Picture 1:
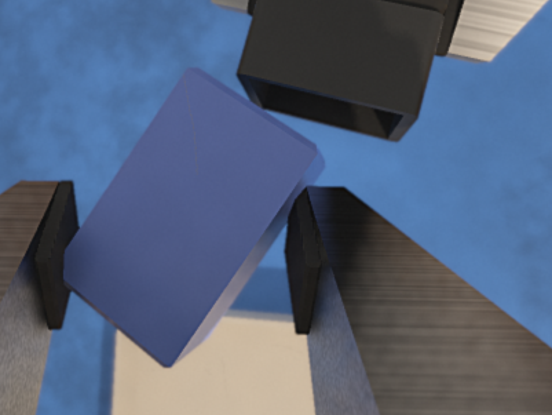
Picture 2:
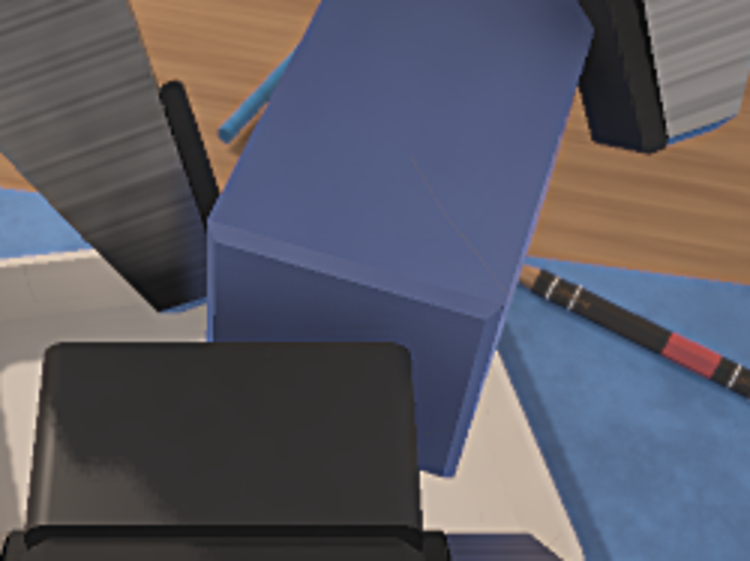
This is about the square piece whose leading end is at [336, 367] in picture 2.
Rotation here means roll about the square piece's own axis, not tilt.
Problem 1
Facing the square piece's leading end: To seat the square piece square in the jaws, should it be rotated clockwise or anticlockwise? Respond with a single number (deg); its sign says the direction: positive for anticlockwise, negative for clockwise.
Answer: 17
